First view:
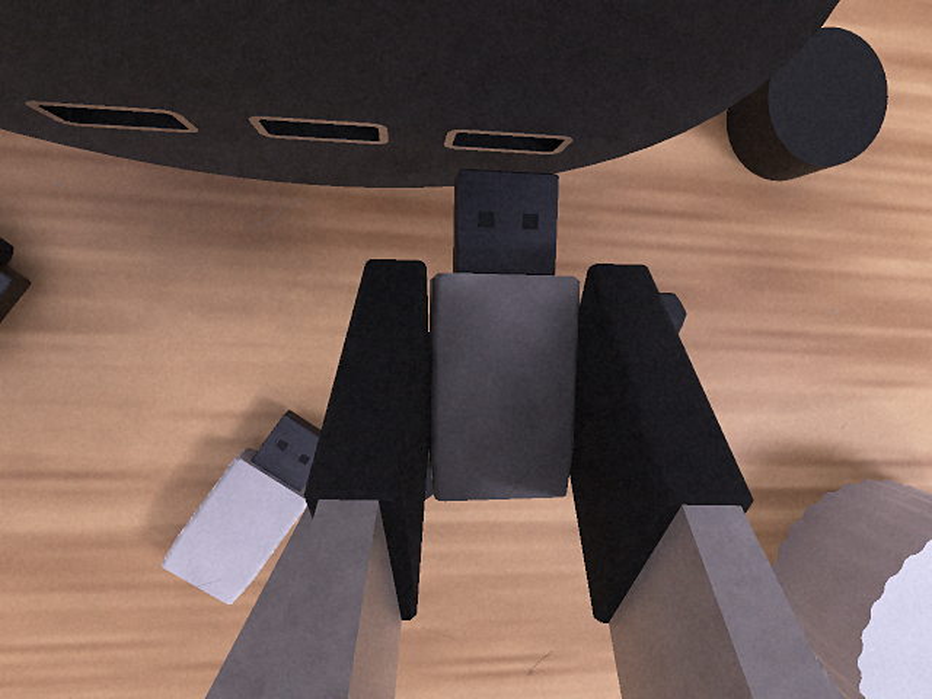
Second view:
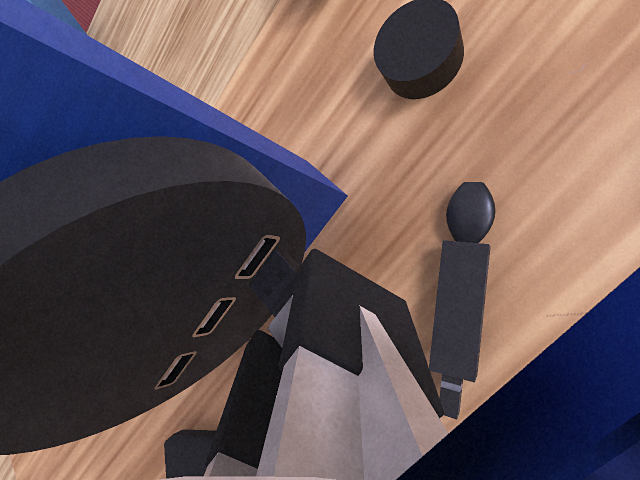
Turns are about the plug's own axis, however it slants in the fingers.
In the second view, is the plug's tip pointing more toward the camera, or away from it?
away
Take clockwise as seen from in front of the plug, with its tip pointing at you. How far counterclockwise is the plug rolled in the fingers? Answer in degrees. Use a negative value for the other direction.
+7
